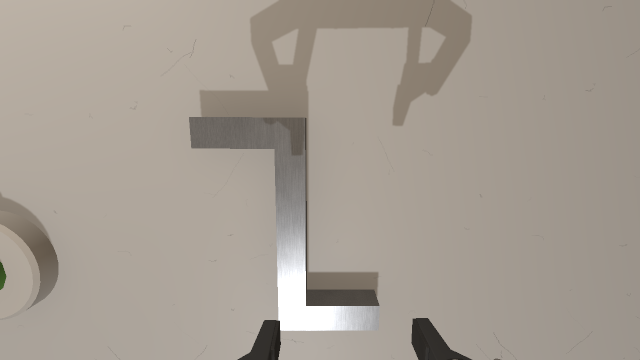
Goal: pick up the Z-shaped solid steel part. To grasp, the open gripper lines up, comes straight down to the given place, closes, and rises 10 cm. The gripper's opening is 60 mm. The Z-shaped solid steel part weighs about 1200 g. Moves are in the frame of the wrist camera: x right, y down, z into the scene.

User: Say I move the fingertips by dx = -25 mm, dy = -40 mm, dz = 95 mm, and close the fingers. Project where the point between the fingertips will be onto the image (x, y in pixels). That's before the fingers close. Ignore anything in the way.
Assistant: [302, 217]

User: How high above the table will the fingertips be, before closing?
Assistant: 14 mm

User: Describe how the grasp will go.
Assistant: It's held firmly, and lifts cleanly.

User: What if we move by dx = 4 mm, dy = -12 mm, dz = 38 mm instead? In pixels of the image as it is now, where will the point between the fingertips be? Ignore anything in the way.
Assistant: [346, 276]

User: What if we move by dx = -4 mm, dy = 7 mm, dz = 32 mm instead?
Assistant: [334, 314]

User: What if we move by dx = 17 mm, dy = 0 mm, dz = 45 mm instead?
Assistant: [366, 293]

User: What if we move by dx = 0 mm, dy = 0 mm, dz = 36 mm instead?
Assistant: [340, 299]
